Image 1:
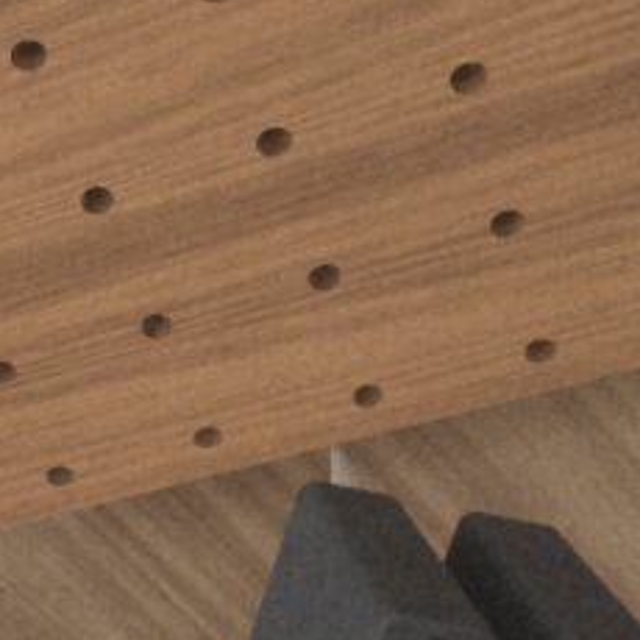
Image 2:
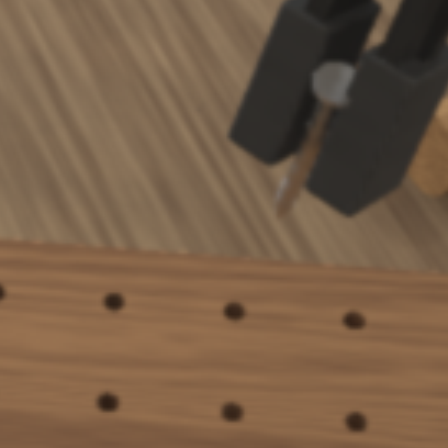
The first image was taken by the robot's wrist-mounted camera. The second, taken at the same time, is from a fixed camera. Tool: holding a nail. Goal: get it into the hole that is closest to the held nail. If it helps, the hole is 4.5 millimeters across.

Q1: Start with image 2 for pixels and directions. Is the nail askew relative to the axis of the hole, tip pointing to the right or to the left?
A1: Left
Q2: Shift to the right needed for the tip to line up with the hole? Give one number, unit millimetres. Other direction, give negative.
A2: 0
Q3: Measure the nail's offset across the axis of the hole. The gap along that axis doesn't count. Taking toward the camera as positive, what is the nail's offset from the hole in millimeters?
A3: -2 mm
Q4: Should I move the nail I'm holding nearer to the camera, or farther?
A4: I should move it nearer.
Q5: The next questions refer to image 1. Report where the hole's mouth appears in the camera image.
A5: (274, 142)
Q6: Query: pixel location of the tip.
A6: (334, 447)
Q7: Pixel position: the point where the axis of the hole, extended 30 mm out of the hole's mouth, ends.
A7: (302, 294)
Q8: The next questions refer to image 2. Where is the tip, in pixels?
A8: (277, 218)
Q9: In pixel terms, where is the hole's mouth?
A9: (232, 412)
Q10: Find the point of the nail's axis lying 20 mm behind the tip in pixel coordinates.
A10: (309, 147)
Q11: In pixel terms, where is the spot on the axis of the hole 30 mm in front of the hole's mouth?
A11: (252, 320)
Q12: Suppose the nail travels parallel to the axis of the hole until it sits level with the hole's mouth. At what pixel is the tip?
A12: (236, 404)
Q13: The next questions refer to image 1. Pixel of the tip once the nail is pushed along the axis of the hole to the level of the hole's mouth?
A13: (275, 128)
